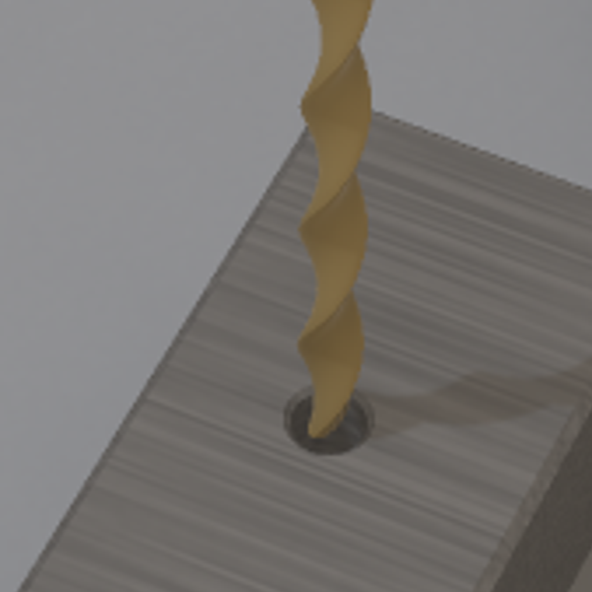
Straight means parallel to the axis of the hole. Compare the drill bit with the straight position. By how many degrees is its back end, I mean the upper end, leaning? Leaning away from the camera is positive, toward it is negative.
+3.4°
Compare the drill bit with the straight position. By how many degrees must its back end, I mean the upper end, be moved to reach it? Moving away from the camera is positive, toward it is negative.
-3.4°
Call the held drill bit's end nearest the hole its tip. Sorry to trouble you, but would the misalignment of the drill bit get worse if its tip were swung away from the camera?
No
